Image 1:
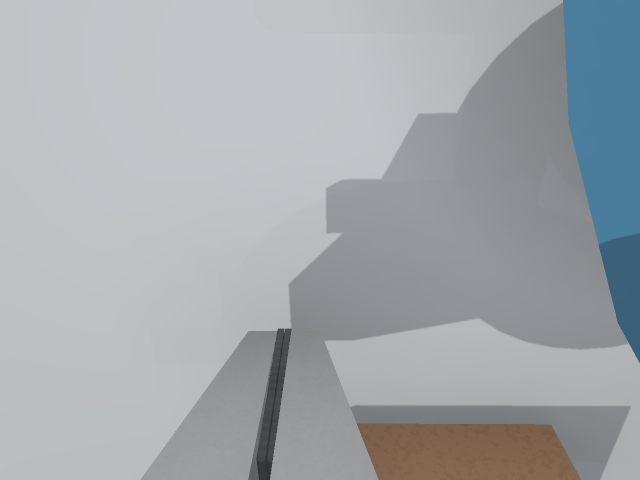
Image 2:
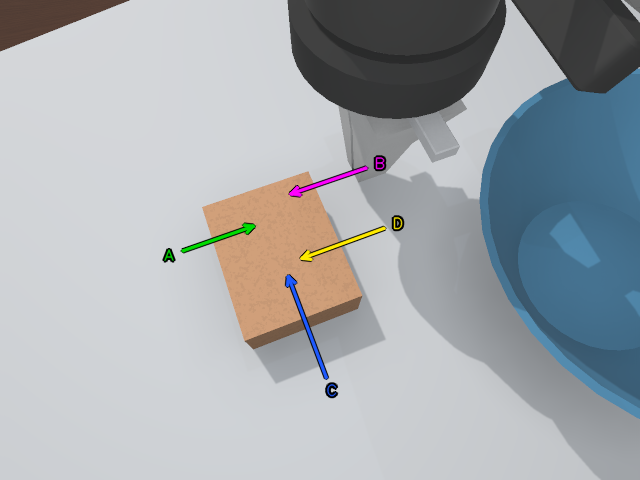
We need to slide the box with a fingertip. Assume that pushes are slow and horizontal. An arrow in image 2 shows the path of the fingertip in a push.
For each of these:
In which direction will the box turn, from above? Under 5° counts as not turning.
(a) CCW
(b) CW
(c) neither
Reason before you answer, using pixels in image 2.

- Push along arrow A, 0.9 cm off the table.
Center of mass: (281, 258)
Path: (182, 250) to (253, 226)
Looking along the push, its line passes 2.5 cm left of the center of mass.
Pushing on the left turns it clockwise.
Answer: b
